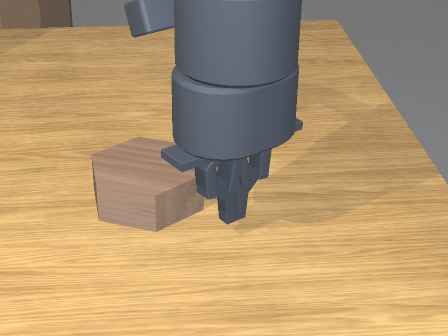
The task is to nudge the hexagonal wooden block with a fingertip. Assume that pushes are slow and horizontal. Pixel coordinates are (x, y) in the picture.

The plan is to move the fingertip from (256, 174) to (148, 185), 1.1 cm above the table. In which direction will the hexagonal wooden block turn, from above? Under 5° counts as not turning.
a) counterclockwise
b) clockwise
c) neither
c

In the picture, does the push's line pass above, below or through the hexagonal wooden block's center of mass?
Through it

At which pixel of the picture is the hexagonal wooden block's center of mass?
(147, 181)

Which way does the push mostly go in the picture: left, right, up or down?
left
